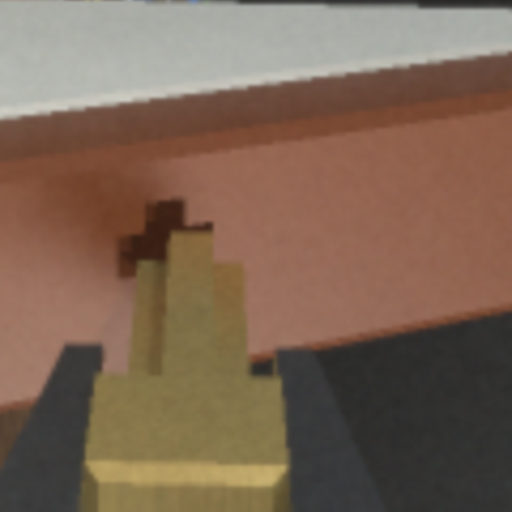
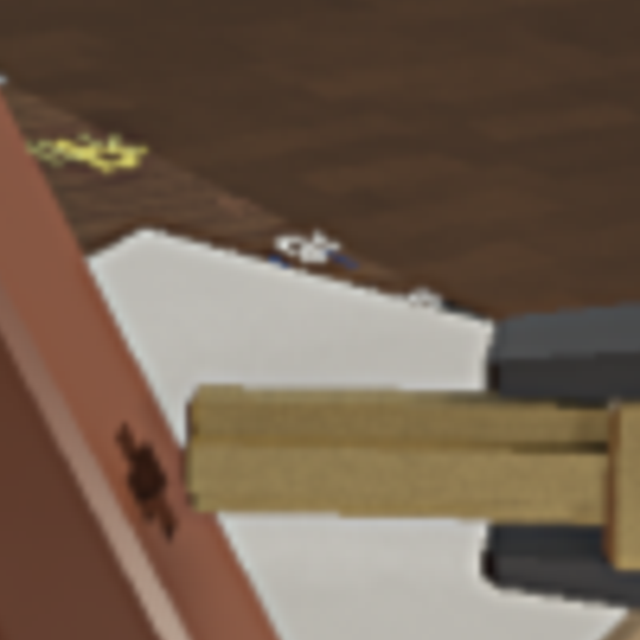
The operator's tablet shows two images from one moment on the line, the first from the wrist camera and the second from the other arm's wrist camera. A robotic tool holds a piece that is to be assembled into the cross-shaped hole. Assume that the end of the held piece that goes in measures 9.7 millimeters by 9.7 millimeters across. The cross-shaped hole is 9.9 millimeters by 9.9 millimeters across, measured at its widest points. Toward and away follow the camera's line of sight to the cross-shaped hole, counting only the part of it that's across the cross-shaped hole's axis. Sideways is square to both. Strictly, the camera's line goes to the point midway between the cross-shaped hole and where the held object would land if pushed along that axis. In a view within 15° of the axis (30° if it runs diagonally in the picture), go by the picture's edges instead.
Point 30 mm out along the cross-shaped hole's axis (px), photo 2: (480, 341)
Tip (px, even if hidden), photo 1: (190, 279)
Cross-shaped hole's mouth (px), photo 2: (147, 481)
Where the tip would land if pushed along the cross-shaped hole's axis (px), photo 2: (147, 466)
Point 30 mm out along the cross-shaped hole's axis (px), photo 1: (318, 368)
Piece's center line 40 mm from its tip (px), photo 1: (185, 492)
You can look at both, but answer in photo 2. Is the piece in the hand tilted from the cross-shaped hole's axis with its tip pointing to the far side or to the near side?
Near side
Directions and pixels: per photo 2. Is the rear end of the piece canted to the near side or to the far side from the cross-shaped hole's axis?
Far side
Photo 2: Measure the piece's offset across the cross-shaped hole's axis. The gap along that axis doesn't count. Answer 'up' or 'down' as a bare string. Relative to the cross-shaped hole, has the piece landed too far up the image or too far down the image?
up
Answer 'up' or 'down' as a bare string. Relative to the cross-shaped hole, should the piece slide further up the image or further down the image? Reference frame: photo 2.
down
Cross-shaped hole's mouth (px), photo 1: (166, 250)
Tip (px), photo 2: (189, 448)
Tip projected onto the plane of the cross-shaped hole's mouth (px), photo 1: (173, 266)
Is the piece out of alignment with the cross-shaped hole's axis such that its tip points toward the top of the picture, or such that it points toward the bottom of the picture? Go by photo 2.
Up
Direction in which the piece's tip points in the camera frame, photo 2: [-0.98, -0.04, 0.21]
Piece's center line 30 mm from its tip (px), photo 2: (560, 457)
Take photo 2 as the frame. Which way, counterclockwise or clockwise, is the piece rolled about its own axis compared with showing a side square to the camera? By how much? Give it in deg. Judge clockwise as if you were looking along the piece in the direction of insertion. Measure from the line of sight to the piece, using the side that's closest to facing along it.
Counterclockwise, 19°
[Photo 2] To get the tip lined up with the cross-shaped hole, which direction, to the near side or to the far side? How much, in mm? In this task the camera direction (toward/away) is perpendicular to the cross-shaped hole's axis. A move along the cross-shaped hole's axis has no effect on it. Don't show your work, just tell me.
Near side, 1 mm
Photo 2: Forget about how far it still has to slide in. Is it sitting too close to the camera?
No
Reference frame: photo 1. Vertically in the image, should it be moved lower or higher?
Higher
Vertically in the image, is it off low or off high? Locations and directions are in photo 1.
Low
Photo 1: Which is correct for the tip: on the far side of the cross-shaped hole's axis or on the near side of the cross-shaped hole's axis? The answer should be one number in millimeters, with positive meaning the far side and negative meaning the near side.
+2
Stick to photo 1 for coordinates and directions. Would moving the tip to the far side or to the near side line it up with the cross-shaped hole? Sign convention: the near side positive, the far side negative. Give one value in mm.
+2
